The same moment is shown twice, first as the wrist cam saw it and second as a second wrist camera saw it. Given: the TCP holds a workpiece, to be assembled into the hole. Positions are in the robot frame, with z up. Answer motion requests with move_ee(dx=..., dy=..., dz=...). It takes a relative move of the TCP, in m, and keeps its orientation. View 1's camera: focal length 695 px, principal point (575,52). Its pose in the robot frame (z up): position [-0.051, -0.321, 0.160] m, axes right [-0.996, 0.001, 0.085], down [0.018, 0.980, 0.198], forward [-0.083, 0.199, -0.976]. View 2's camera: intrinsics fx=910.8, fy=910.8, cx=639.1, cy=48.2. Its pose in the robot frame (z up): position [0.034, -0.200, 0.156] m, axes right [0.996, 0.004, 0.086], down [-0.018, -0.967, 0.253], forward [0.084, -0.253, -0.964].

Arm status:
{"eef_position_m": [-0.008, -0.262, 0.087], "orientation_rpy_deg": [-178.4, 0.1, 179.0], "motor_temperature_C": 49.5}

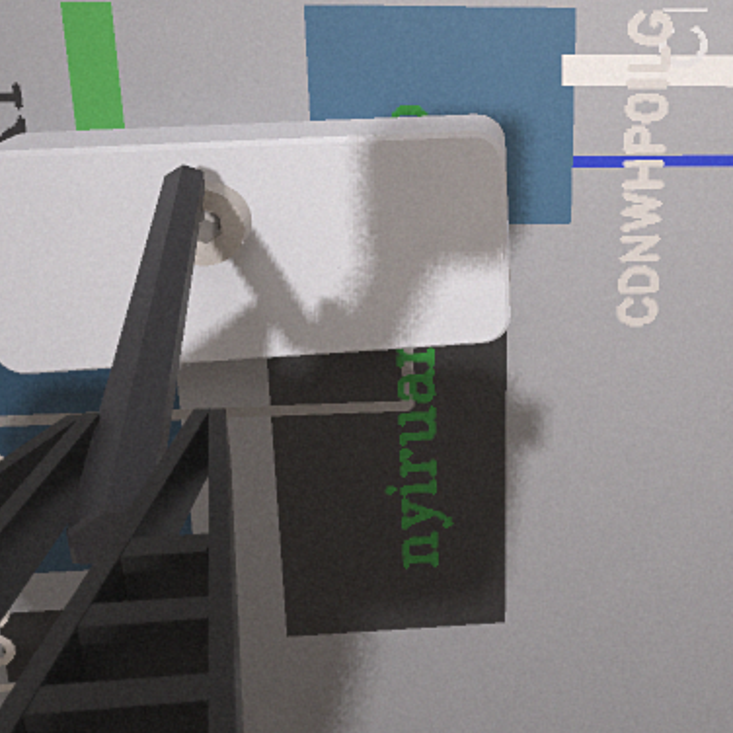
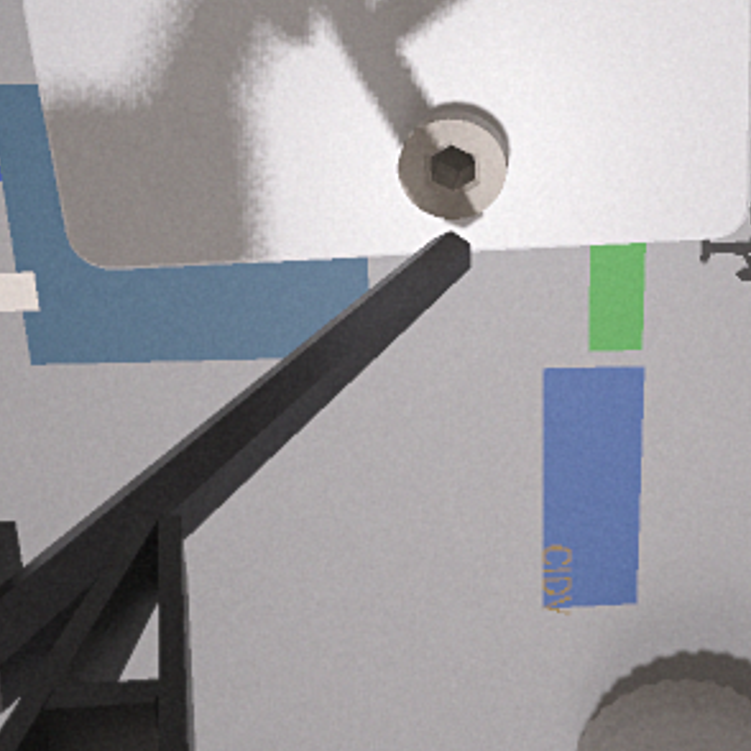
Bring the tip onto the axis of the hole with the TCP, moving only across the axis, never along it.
move_ee(dx=0.000, dy=0.012, dz=0.000)
